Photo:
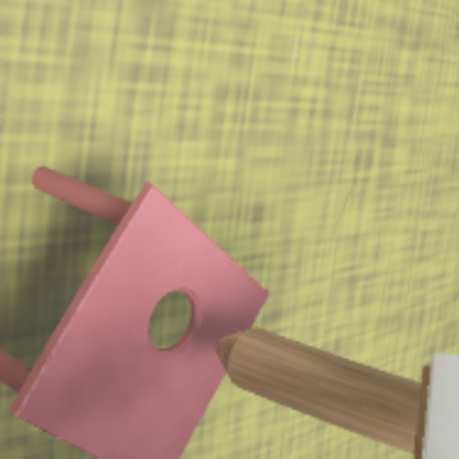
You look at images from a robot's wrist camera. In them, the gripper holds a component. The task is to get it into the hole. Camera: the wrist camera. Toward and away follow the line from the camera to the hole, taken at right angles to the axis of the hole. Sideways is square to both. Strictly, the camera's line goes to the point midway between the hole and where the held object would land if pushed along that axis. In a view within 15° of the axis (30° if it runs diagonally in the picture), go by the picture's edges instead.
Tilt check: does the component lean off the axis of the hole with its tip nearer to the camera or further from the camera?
Nearer
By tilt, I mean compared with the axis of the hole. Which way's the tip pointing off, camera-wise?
Toward the camera.
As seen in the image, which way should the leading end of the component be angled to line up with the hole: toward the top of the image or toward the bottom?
top
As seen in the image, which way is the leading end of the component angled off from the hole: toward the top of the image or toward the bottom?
bottom
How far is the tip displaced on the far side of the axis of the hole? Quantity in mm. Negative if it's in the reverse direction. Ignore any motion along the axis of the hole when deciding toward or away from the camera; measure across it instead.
+2.7
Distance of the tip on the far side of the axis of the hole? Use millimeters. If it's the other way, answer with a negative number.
+2.7
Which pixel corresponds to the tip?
(219, 346)
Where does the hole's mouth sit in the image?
(175, 322)
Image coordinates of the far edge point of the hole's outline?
(195, 332)
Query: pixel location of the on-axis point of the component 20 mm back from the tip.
(308, 379)
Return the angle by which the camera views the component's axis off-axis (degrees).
54°
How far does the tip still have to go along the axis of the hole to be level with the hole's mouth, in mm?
9.8 mm
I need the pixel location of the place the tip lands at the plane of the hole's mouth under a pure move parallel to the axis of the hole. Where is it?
(183, 328)
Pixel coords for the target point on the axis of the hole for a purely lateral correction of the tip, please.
(211, 340)
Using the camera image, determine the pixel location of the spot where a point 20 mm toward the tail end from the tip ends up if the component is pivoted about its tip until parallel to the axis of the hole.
(302, 383)
